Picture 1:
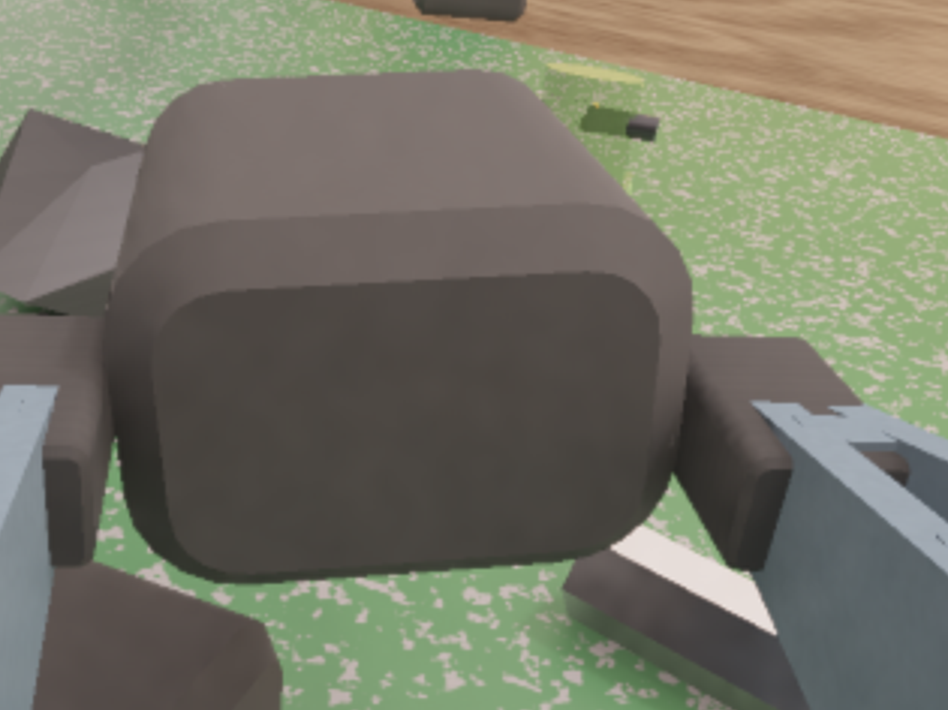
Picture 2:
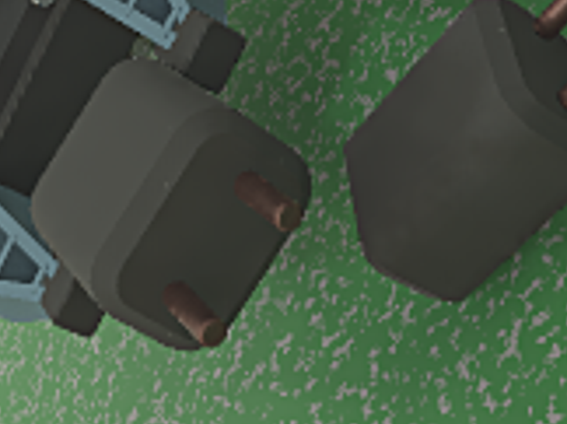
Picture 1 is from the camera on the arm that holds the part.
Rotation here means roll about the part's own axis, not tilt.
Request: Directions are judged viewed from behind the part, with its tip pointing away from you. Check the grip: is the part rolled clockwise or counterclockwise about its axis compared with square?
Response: Counterclockwise
